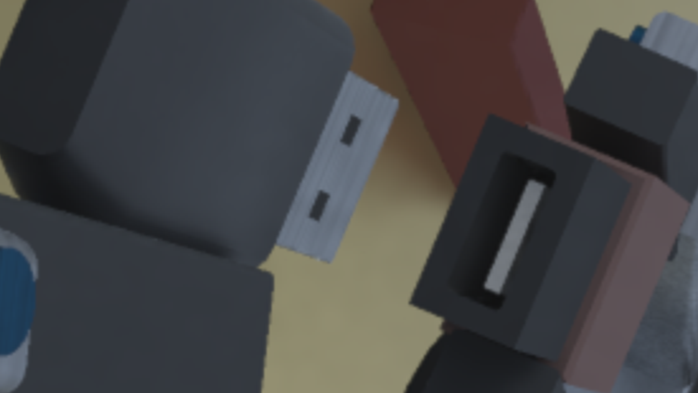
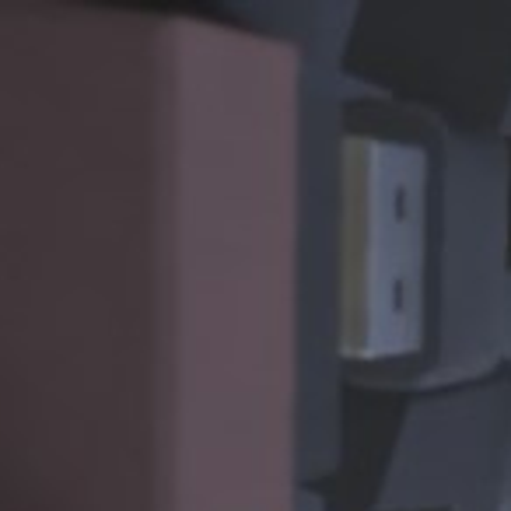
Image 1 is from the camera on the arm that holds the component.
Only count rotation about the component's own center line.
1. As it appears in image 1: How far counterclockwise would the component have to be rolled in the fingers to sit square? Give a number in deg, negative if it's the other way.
+16
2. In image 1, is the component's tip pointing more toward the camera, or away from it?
Away
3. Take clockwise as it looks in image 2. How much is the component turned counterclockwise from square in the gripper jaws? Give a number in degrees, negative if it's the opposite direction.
+16
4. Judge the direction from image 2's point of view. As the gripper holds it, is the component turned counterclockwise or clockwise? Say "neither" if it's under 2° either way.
Counterclockwise
